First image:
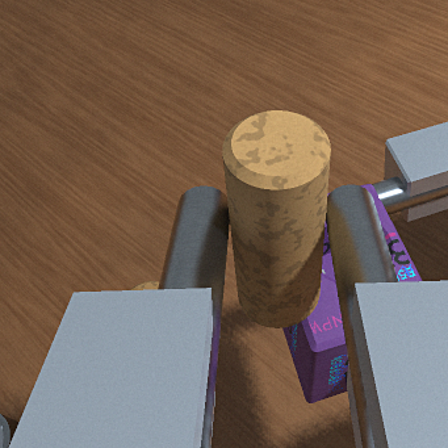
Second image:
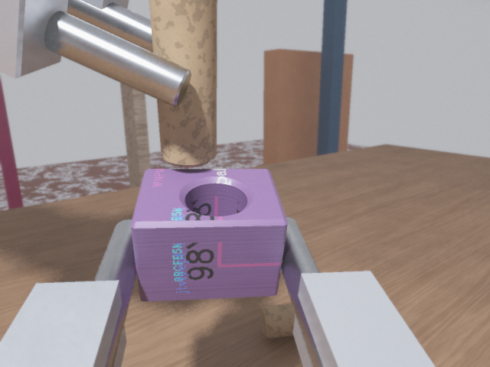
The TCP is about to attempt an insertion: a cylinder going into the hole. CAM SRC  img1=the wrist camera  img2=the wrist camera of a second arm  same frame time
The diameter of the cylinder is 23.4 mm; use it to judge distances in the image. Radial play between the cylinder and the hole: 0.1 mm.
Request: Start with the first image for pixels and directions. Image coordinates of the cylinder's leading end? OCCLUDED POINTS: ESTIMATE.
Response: (279, 293)

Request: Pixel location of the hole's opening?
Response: (350, 247)

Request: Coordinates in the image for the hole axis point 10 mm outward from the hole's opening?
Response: (353, 228)

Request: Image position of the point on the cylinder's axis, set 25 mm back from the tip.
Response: (278, 244)

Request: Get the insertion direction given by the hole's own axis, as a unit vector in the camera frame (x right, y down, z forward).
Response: [-0.09, 0.71, 0.70]

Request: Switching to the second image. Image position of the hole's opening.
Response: (216, 194)

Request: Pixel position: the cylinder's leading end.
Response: (189, 157)

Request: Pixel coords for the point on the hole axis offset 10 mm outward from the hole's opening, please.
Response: (217, 171)

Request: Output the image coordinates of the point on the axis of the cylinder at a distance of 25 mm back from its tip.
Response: (187, 100)

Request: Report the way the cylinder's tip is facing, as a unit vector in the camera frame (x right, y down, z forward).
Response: [-0.04, 0.87, 0.49]

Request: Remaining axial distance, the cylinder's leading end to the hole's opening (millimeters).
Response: 3 mm

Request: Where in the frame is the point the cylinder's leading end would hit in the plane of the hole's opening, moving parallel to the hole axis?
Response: (189, 162)

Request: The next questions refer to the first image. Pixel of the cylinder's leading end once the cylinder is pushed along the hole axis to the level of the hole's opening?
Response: (279, 298)

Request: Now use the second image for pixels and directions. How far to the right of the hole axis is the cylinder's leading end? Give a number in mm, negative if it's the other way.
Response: -11

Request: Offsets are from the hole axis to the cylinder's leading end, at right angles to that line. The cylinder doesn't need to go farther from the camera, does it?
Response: No, it doesn't.

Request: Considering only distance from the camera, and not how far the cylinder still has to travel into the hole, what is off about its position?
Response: It is too far from the camera

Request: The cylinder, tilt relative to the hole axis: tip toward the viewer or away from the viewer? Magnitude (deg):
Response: Toward, 1 deg

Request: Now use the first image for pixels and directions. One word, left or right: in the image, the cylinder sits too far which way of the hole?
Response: left

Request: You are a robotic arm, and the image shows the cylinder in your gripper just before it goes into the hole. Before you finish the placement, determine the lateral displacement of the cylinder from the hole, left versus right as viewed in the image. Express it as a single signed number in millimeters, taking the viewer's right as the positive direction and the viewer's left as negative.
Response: -20 mm
